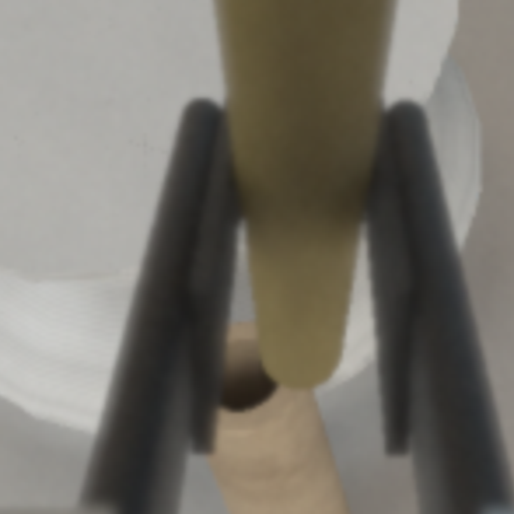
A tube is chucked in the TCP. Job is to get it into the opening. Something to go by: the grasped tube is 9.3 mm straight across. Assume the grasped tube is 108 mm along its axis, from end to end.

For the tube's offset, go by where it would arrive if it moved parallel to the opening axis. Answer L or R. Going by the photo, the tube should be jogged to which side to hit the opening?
L

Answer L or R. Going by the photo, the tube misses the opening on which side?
R

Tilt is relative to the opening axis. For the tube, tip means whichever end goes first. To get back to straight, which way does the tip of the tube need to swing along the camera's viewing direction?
Toward the camera

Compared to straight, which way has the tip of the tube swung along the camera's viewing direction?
Away from the camera

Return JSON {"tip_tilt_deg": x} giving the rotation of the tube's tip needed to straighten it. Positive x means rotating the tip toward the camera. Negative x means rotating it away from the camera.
{"tip_tilt_deg": 24}

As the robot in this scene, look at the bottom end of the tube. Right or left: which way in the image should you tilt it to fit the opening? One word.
right

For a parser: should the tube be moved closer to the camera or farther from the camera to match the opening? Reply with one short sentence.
It should be moved farther from the camera.
